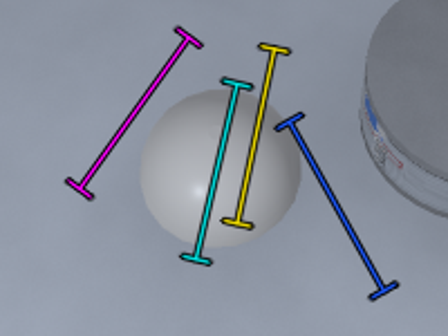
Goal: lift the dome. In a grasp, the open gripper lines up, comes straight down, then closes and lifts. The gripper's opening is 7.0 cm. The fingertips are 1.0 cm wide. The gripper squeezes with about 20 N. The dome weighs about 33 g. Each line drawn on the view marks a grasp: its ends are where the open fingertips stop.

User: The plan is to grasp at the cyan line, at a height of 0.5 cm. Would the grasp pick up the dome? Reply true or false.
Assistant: true
